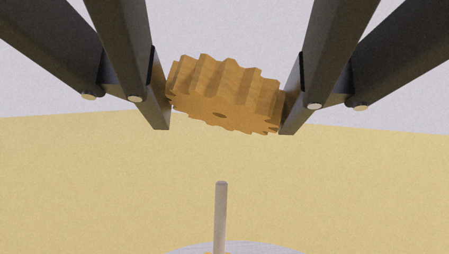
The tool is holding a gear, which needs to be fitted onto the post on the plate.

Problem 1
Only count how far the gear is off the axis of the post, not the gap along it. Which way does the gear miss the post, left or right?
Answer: left
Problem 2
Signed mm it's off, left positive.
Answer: 1.9 mm
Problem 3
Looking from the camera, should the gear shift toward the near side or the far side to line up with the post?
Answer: Near side
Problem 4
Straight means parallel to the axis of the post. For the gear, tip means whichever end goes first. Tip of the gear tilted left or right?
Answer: Left
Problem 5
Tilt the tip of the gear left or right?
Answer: Right
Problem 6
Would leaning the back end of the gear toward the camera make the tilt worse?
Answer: No
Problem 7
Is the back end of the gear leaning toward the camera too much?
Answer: No
